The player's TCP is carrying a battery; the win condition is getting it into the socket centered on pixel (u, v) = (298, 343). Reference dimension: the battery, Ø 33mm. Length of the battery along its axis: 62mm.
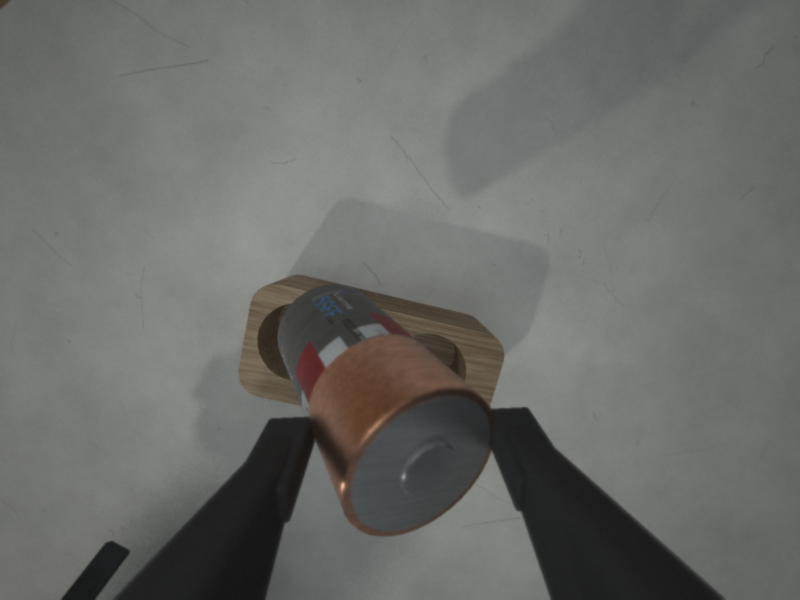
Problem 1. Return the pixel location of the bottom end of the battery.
[330, 332]
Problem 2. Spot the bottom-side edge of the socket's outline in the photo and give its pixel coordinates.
[300, 381]
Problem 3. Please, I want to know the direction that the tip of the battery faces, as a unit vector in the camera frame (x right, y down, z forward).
[-0.45, -0.33, 0.83]
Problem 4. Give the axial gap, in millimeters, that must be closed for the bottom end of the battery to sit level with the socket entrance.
32.5 mm
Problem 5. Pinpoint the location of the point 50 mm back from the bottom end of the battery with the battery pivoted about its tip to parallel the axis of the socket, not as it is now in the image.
[285, 400]
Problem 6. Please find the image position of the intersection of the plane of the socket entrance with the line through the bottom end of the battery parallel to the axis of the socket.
[343, 311]
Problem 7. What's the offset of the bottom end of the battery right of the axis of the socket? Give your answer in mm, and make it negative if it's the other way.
19.1
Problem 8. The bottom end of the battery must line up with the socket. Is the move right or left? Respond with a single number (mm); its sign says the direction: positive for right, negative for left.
-19.1
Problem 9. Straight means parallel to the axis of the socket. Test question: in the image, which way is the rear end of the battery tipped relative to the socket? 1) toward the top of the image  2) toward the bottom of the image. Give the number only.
2
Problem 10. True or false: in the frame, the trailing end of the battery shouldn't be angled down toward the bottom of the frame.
True
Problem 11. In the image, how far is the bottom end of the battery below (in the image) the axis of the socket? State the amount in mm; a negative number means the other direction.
-13.3
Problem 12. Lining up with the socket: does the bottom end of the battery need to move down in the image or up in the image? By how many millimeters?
down, 13.3 mm
